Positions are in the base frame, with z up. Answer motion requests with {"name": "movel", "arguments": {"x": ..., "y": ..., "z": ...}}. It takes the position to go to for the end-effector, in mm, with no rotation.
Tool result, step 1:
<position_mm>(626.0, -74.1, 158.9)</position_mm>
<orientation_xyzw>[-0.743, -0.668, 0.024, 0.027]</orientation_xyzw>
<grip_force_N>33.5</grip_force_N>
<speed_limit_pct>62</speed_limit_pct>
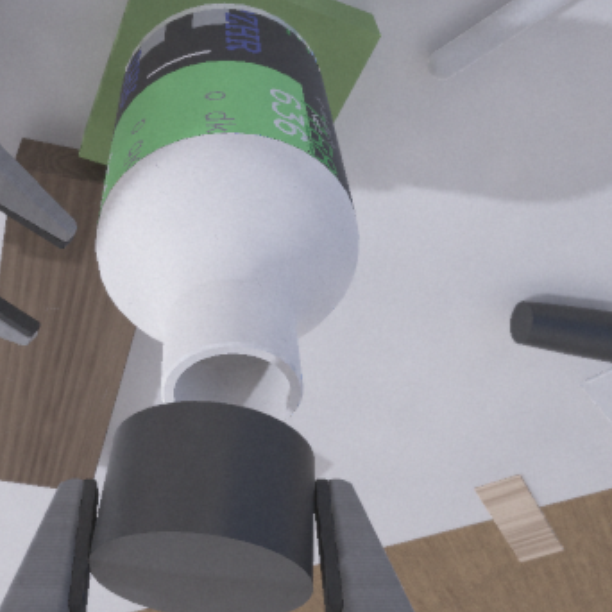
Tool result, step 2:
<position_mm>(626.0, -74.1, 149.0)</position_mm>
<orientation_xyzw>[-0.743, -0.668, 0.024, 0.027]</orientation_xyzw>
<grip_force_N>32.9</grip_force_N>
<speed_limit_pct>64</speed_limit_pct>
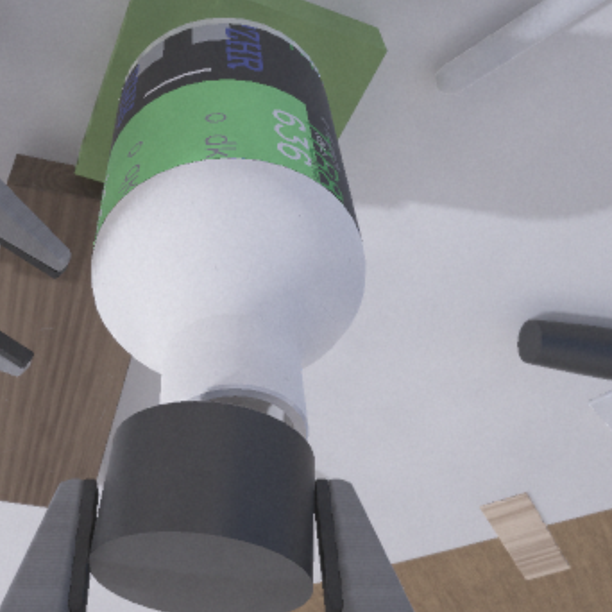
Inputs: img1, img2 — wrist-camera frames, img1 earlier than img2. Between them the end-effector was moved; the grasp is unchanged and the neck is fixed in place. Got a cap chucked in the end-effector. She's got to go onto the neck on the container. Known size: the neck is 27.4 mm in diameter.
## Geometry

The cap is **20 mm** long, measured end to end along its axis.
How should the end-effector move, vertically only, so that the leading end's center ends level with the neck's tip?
{"name": "movel", "arguments": {"x": 626.0, "y": -74.1, "z": 137.0}}
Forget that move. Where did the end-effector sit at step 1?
(626.0, -74.1, 158.9)
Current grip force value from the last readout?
32.9 N
